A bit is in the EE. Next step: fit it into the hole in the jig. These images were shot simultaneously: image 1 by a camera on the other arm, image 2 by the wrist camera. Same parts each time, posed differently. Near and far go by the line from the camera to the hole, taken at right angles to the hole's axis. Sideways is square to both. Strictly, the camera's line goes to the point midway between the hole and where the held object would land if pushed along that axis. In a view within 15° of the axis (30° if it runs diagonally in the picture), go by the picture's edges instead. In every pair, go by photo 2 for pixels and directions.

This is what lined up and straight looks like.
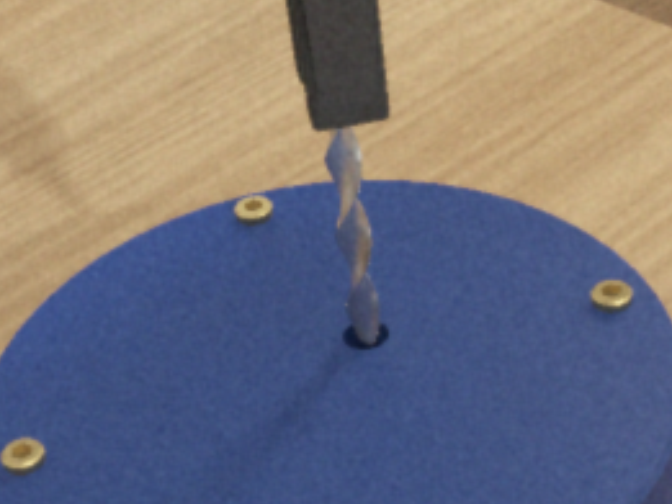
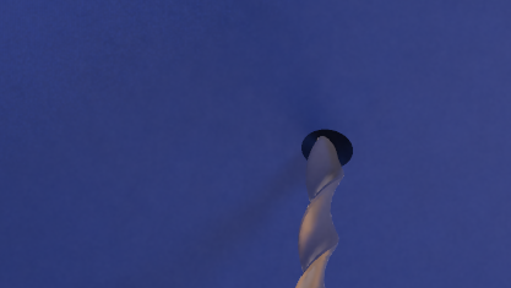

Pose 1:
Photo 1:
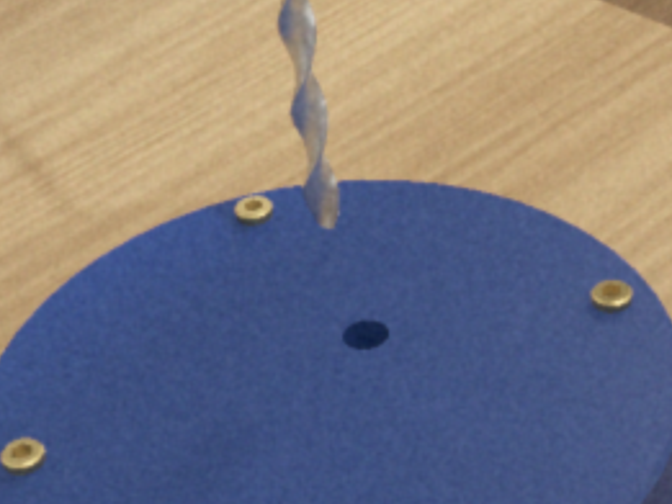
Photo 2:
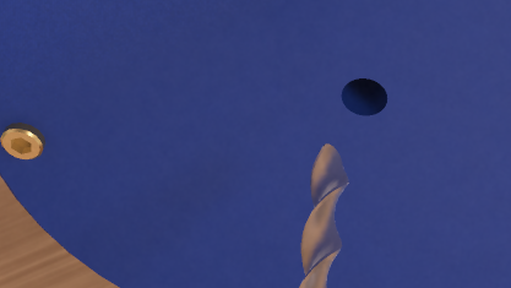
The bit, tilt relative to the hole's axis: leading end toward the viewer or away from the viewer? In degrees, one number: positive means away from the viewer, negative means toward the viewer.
0.9
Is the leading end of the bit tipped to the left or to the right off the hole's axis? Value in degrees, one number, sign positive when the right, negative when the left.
0.1
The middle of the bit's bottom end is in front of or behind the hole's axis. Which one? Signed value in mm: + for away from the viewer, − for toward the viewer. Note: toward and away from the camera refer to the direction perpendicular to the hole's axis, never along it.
-3.3
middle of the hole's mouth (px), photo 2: (364, 97)

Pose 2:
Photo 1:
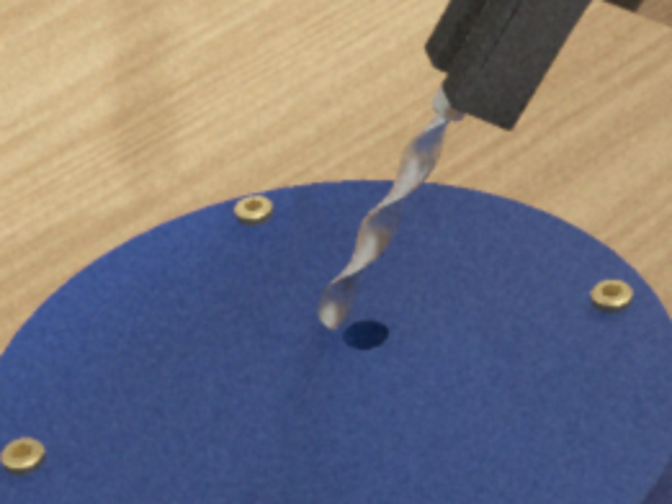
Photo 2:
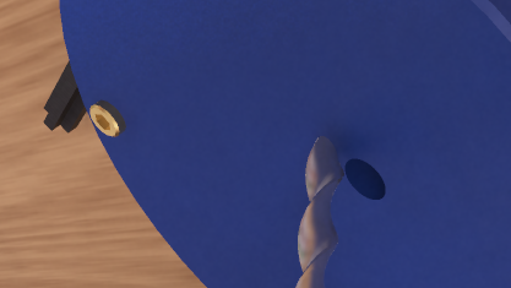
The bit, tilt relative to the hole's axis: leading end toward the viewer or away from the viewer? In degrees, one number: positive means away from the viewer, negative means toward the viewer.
23.9
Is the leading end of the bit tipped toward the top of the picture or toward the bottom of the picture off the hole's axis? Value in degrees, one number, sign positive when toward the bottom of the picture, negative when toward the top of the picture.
-25.7
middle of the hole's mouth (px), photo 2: (365, 179)

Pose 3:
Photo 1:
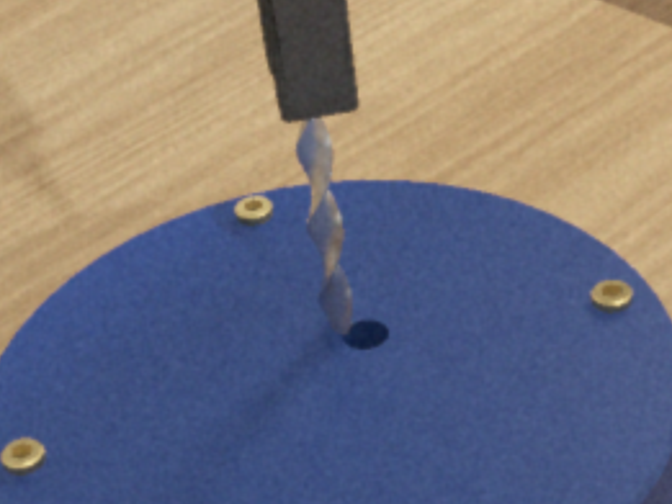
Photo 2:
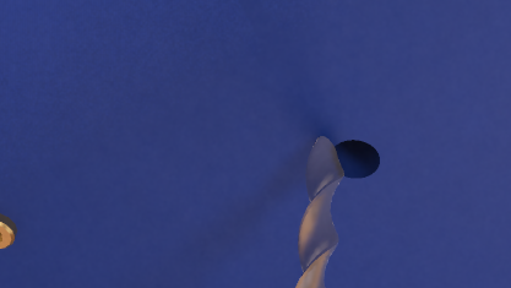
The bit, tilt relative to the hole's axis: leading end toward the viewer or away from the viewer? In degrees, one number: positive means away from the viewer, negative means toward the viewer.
0.0
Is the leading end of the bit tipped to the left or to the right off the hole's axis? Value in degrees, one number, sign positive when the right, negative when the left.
0.0
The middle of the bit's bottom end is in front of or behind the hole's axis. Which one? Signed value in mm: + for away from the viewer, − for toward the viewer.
-2.0
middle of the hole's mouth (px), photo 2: (354, 159)

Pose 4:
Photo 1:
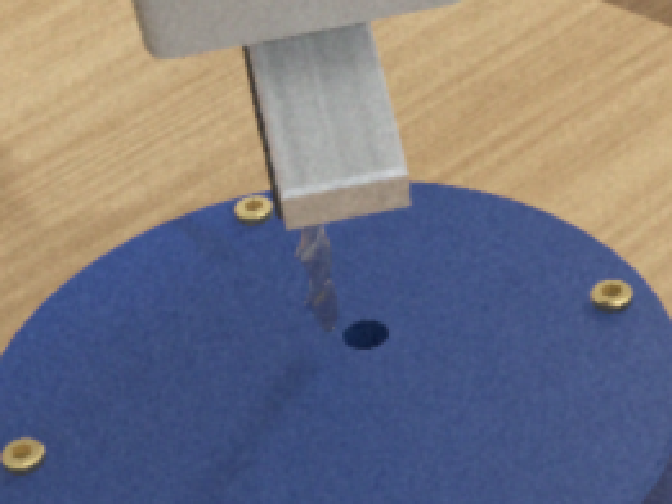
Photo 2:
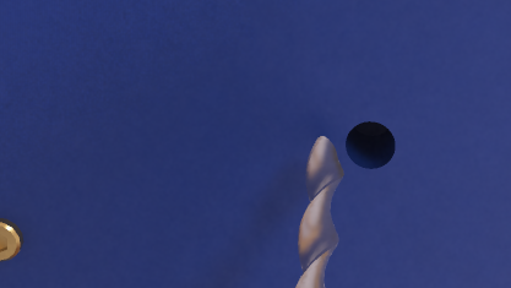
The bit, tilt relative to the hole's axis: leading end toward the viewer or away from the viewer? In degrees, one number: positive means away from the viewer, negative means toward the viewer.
-22.0
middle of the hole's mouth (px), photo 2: (370, 145)
